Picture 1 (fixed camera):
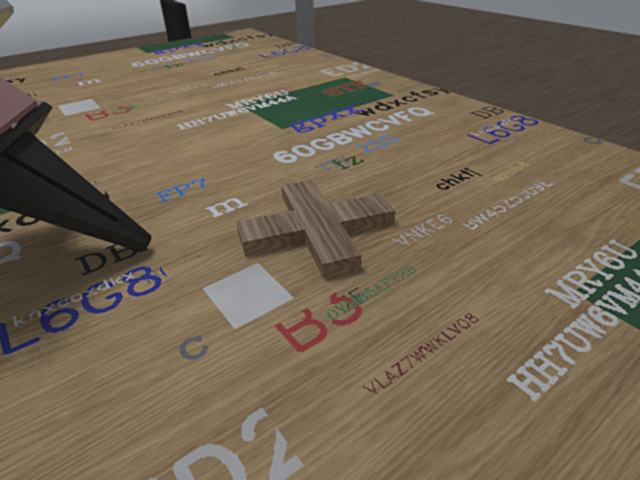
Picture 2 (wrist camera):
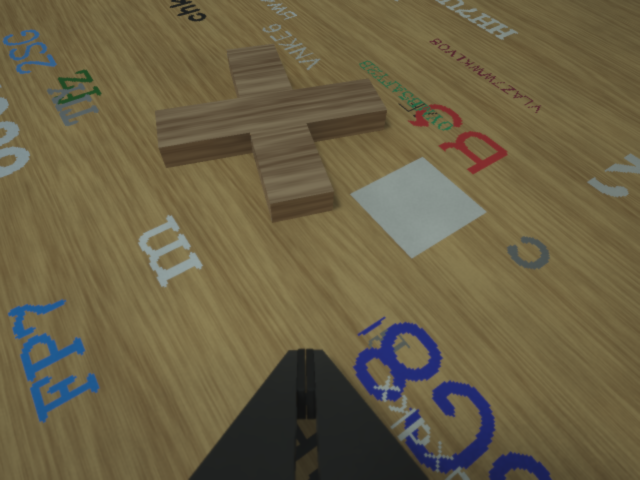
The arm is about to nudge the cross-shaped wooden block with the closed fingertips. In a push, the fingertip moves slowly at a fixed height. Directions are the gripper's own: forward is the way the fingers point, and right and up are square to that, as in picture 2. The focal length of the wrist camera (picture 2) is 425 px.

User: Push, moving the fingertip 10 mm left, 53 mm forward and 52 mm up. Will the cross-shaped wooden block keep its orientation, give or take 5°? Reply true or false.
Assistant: true
